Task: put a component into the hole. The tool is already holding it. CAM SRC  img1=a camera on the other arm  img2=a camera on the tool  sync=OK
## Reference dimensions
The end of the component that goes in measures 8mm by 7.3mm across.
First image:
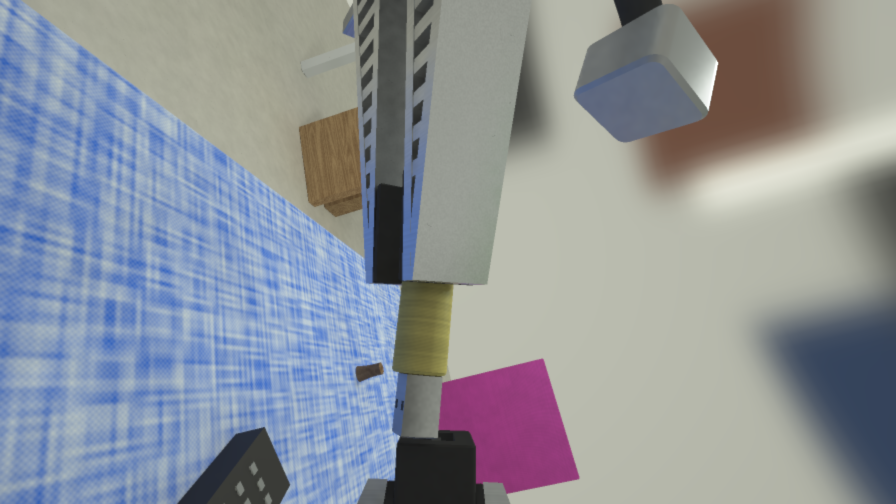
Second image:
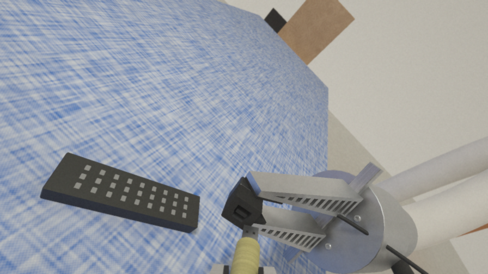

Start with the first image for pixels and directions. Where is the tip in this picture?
(413, 435)

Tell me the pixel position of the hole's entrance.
(436, 436)

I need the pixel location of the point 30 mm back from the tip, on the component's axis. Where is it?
(427, 290)

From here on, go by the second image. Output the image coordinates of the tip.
(250, 231)

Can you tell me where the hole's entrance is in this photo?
(241, 214)

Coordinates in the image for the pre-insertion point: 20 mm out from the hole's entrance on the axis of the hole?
(234, 240)

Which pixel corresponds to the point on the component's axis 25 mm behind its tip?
(245, 267)

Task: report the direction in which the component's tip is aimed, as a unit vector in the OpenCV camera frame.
[0.14, -0.20, 0.97]

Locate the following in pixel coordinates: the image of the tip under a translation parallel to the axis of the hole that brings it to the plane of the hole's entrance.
(250, 229)

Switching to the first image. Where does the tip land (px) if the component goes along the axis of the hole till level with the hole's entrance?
(412, 444)

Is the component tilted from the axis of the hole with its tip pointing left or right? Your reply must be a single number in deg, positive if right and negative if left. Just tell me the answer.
-3

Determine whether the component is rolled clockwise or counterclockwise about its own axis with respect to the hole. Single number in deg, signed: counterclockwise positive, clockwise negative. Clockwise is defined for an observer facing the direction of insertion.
25

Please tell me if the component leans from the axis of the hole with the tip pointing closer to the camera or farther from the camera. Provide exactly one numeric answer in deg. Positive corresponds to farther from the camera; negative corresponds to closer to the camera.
-1

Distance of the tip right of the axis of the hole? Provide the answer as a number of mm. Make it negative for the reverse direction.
-5.0

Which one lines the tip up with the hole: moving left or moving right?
right

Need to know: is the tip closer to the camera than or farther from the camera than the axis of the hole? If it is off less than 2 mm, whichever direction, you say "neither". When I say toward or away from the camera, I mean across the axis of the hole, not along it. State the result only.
closer

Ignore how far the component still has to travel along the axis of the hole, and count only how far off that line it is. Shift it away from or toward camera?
Away
